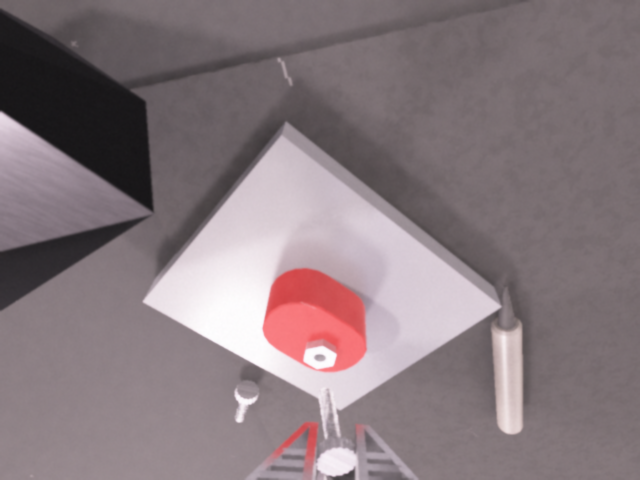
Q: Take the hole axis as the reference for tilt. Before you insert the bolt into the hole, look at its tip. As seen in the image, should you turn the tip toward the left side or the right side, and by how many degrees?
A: The right side, 9.1 degrees

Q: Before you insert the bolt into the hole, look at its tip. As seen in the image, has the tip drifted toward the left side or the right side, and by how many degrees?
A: The left side, 9.1 degrees

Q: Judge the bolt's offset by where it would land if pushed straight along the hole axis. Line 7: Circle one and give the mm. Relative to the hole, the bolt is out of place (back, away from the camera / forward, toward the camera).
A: Forward, toward the camera, 3.4 mm

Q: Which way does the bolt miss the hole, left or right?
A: right

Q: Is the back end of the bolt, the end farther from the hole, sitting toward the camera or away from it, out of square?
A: Toward the camera

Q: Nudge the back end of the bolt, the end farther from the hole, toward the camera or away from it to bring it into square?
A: Away from it
